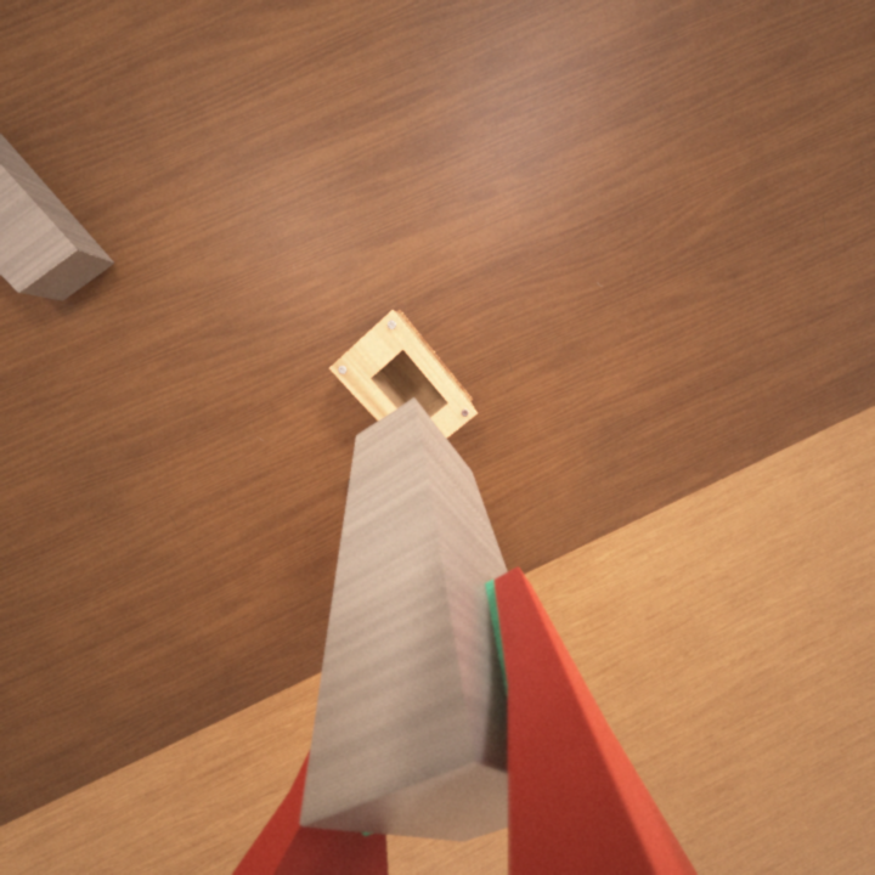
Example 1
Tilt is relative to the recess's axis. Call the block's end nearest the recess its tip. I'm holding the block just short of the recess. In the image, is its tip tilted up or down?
Up
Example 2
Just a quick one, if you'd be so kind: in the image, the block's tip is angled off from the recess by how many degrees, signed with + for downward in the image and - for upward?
-14.3°
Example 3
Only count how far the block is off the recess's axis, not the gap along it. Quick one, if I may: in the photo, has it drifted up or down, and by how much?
Down, 9.8 mm
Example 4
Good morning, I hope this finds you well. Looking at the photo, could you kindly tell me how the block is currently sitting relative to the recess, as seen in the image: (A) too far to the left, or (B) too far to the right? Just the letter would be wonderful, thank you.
B
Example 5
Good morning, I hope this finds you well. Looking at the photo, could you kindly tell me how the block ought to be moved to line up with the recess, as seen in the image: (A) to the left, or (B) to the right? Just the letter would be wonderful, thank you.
A
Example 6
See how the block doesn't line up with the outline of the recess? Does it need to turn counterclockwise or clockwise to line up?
counterclockwise
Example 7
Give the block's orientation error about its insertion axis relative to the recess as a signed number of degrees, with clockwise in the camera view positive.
6.0°
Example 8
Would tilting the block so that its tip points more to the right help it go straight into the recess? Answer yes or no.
yes
